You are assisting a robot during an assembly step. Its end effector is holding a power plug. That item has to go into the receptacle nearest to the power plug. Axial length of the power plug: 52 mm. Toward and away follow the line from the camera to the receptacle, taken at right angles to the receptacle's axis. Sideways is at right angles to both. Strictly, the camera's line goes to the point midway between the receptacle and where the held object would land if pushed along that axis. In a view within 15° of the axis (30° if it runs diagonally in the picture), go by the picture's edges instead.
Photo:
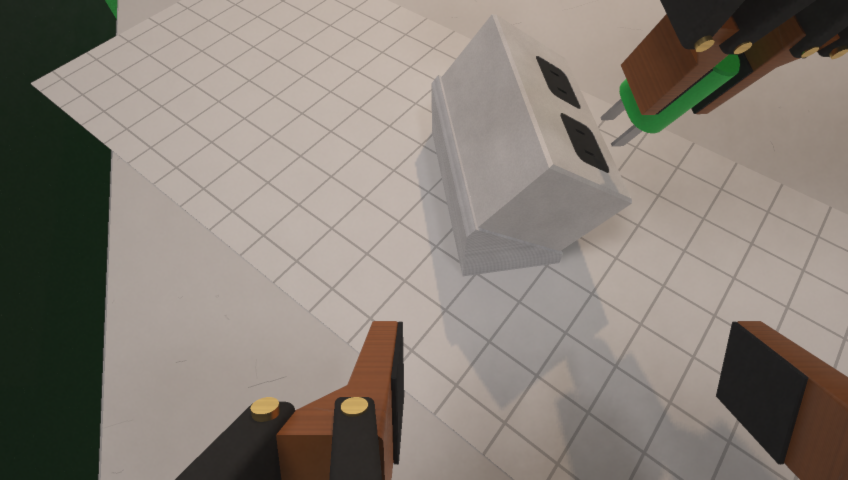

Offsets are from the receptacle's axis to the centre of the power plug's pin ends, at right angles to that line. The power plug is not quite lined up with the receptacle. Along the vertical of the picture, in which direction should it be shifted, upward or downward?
Upward
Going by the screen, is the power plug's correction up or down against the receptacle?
The correction is up on the screen.
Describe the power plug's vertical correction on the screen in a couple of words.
Move it up
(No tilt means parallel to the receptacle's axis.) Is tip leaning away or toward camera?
away
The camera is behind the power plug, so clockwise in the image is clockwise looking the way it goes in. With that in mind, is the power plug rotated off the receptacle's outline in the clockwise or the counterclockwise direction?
It's rotated off in the counterclockwise direction.
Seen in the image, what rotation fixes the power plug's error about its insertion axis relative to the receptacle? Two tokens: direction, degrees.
clockwise 11
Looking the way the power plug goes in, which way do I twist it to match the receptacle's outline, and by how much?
Clockwise, 11°
